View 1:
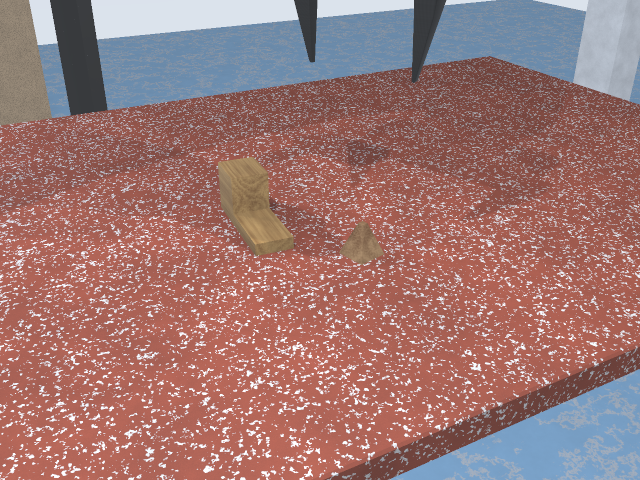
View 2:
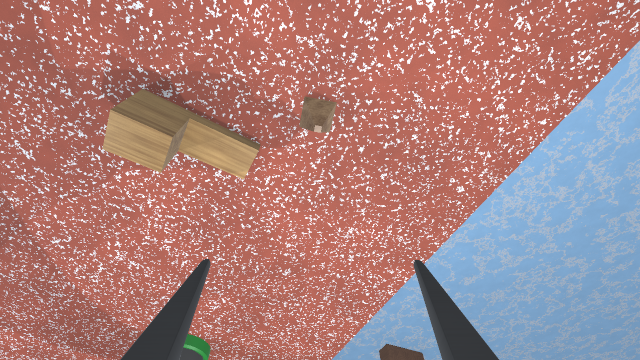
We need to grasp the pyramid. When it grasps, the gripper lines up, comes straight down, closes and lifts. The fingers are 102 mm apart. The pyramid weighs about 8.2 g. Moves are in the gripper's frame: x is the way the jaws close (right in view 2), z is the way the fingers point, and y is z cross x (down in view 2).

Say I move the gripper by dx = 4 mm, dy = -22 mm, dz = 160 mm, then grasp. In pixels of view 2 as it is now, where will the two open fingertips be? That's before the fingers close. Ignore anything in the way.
(262, 106) and (375, 107)

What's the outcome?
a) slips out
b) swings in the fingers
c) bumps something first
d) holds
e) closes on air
e
